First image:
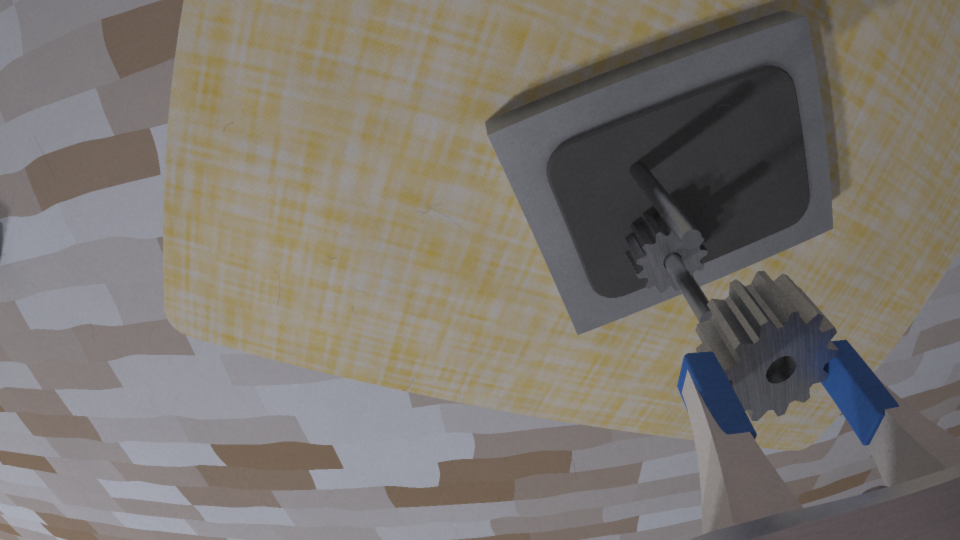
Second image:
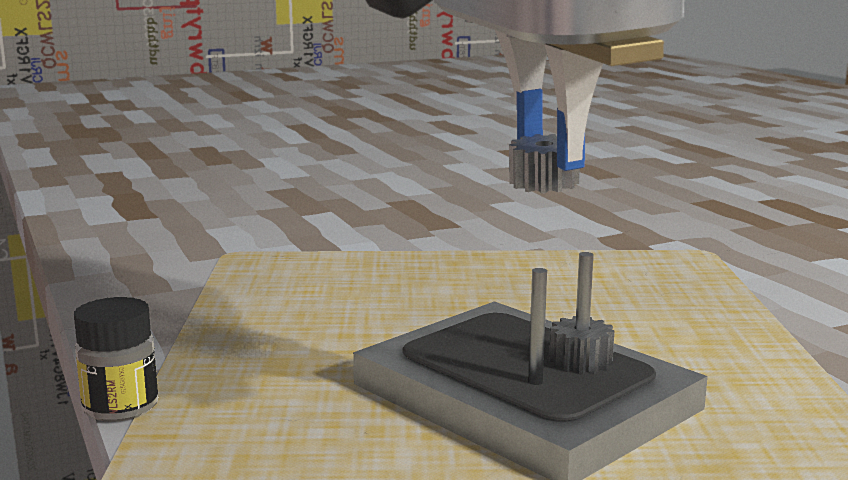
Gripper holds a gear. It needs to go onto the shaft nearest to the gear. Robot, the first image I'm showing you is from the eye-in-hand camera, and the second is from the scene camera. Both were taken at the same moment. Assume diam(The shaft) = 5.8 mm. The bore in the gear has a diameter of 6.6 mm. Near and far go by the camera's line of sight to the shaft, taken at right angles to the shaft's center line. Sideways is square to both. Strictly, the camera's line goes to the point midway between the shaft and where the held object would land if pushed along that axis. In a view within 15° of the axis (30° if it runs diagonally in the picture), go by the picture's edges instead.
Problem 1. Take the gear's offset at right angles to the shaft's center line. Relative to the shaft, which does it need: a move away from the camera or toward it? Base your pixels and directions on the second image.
toward

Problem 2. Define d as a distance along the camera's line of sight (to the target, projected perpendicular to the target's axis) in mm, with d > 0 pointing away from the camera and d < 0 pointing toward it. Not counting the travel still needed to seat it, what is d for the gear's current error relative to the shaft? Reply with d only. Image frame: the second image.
1.0

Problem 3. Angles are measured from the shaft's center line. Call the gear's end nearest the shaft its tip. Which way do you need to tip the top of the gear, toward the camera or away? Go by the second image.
away

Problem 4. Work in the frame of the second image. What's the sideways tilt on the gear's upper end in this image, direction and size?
Left, 2°
